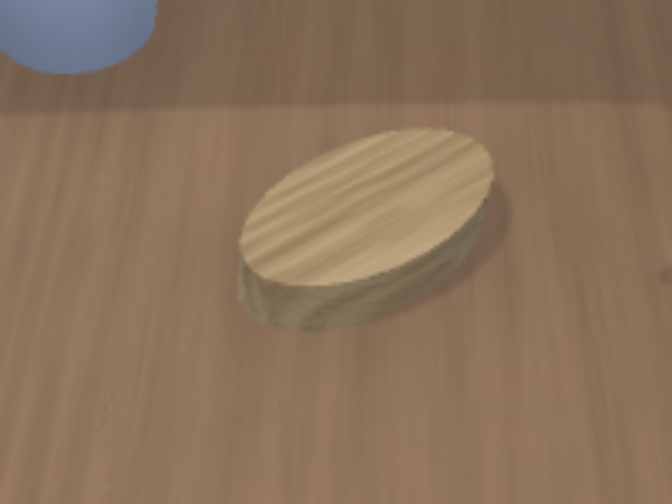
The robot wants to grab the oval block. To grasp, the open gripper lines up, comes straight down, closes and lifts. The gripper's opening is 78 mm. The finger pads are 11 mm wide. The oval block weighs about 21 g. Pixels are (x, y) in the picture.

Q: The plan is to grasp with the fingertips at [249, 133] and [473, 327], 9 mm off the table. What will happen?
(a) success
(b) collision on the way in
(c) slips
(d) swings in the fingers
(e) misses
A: a
